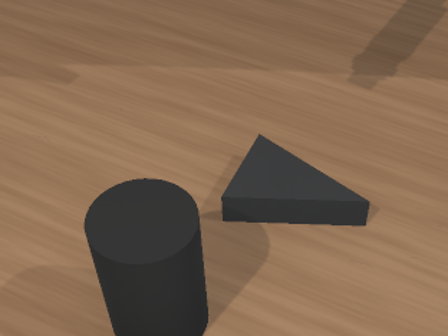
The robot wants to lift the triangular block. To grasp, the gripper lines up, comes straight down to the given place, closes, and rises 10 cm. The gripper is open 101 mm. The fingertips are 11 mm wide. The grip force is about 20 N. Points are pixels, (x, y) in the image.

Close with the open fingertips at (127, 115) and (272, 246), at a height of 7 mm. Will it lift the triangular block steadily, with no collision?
No
